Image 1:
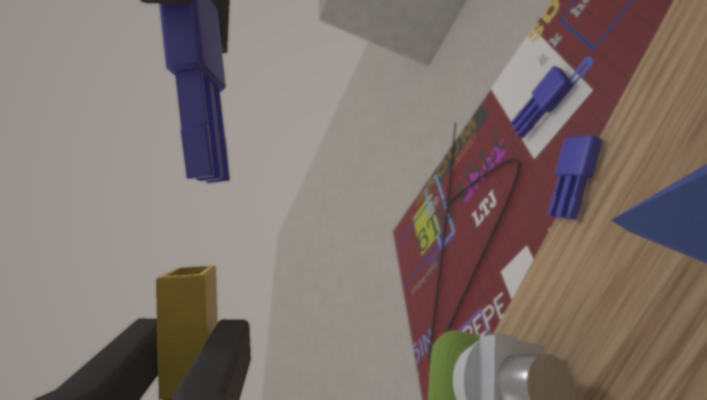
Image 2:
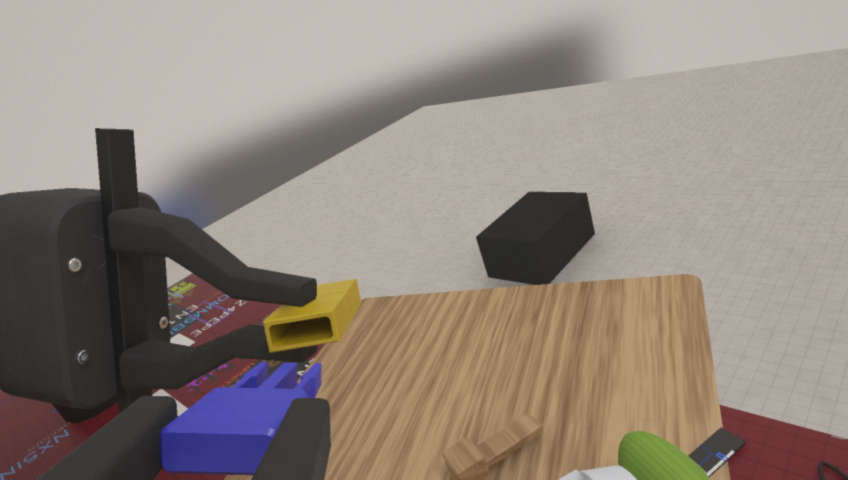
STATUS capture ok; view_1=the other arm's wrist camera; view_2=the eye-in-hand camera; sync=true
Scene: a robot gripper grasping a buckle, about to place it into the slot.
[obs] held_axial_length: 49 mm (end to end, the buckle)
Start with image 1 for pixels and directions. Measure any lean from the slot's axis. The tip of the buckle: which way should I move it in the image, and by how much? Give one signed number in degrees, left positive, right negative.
4.5°

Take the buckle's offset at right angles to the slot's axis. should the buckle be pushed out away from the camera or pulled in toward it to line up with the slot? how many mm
pulled in toward the camera, 1 mm

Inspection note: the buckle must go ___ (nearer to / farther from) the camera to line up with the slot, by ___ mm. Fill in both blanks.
Nearer to, 1 mm

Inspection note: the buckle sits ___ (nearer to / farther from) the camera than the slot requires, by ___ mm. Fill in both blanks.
Farther from, 1 mm

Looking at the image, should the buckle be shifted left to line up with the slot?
Yes
